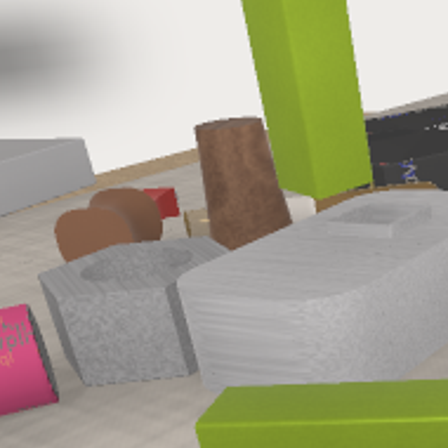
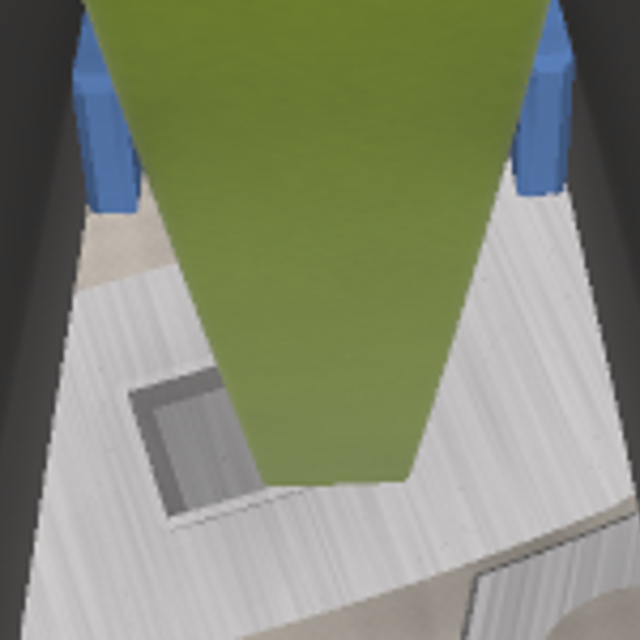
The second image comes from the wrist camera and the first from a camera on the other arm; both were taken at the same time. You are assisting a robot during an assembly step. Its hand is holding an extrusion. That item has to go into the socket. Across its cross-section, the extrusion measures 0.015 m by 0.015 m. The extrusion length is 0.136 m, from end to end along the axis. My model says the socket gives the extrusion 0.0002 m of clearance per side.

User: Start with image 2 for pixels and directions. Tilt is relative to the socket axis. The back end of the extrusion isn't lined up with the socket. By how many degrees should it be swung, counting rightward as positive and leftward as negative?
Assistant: -2°
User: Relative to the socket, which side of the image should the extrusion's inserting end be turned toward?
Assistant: Right
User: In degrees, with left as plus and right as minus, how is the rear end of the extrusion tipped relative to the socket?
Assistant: -2°
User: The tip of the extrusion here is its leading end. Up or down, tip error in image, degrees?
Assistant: Down 4°
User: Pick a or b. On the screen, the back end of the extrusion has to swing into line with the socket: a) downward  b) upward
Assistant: a
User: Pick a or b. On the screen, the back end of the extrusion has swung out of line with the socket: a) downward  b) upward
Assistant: b
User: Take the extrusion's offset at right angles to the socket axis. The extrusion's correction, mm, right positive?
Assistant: -13.3 mm
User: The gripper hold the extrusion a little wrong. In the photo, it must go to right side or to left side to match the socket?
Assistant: Left side
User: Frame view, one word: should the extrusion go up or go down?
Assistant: down
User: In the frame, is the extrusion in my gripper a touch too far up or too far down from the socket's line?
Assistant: up
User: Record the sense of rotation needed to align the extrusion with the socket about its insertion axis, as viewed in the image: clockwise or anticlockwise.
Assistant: anticlockwise
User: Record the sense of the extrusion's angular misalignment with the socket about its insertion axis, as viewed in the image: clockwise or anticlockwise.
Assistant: clockwise
